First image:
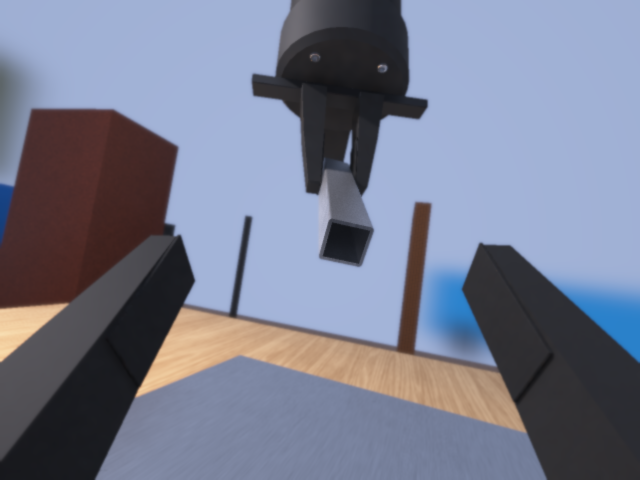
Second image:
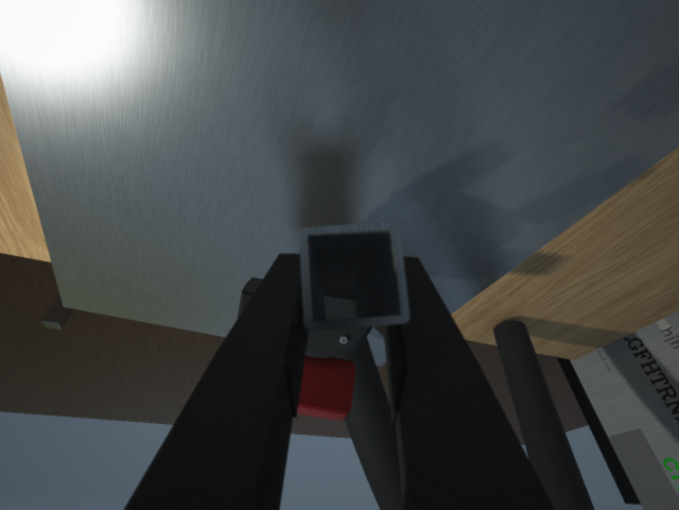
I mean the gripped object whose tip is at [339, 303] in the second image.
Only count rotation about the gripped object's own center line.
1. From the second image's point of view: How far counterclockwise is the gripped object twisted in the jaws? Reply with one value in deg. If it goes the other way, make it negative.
6

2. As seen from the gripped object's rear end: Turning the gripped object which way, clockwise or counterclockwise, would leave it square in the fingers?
Clockwise

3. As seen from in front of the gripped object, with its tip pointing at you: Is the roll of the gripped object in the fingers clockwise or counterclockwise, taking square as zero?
Clockwise

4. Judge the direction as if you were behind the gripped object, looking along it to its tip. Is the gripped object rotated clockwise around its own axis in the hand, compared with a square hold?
No
